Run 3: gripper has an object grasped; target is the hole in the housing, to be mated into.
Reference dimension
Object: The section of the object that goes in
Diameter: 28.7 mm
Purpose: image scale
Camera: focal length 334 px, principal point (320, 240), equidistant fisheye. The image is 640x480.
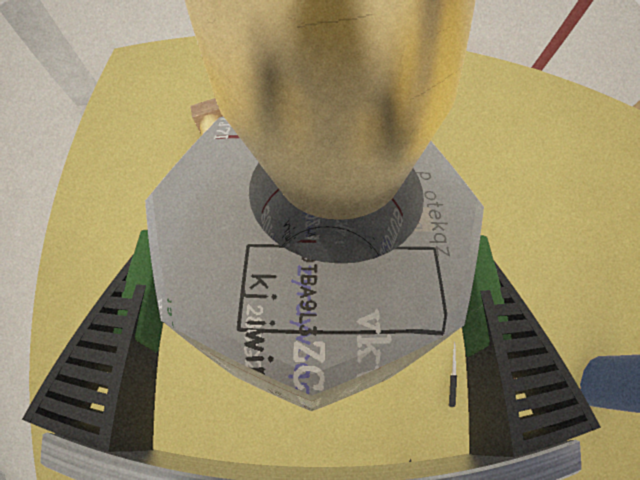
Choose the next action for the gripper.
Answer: Swing the object's rear end 5 degrees to the right, pivoting on its tip. Then guide it straight in.
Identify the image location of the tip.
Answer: (339, 168)
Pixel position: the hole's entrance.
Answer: (337, 184)
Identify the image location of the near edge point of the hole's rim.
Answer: (329, 262)
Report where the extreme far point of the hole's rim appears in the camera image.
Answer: (342, 129)
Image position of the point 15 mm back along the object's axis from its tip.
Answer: (336, 85)
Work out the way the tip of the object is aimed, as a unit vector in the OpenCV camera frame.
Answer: [0.07, 0.52, 0.85]
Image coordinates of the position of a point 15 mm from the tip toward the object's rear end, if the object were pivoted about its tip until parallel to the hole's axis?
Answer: (347, 85)
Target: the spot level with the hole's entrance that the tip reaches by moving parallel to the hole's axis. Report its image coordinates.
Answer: (337, 184)
